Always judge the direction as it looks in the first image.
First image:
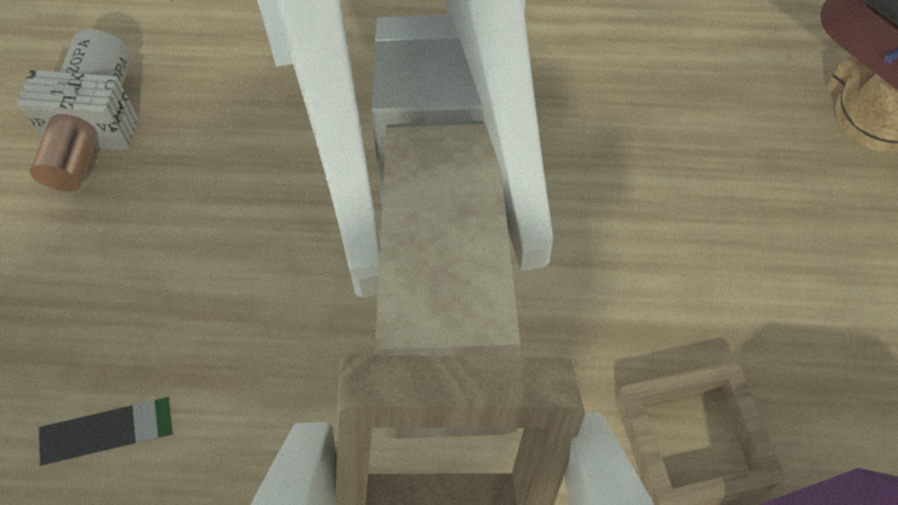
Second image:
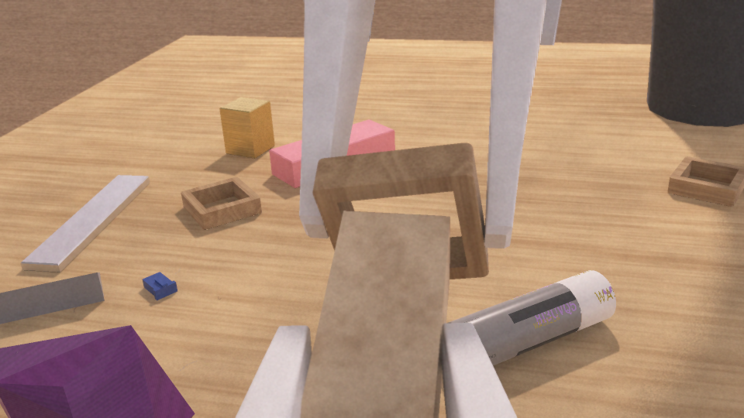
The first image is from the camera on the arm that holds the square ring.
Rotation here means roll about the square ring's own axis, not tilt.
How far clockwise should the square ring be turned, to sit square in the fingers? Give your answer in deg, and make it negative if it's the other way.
-8.3
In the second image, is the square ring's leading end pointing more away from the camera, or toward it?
Toward
